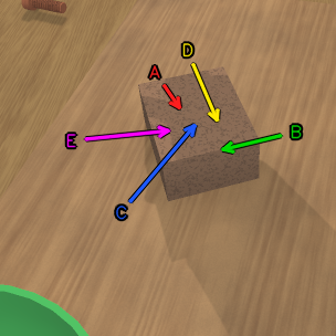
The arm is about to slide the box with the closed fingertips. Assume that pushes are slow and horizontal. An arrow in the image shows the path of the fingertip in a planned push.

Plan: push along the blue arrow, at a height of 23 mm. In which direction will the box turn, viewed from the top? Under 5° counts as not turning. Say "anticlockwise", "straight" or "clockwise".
anticlockwise
